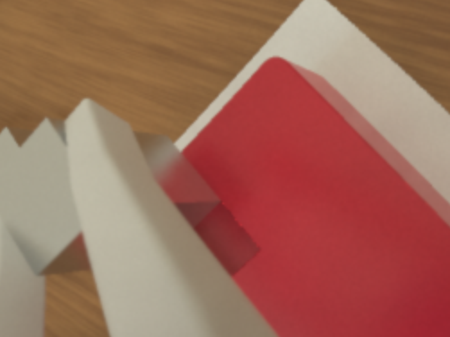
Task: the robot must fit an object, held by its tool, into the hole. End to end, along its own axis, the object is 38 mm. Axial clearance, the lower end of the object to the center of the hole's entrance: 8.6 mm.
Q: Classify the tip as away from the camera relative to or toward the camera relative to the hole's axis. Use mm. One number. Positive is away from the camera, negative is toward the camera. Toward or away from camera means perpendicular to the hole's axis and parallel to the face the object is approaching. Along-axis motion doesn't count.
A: +3.2
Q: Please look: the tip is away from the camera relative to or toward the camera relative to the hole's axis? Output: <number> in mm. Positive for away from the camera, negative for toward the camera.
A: +3.2
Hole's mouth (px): (201, 244)
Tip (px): (164, 197)
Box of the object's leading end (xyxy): [112, 135, 221, 259]
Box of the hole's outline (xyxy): [148, 183, 259, 305]
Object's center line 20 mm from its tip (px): (107, 198)
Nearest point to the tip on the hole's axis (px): (181, 248)
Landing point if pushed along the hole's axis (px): (184, 197)
